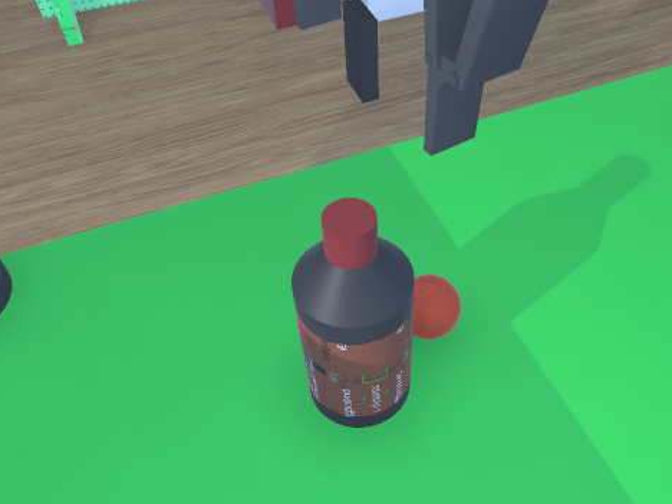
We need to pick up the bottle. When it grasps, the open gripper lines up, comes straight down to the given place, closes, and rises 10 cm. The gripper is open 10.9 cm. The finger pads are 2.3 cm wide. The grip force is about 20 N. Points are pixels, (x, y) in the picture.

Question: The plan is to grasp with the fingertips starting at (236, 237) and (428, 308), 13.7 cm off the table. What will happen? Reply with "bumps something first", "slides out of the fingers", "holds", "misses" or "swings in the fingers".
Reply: slides out of the fingers
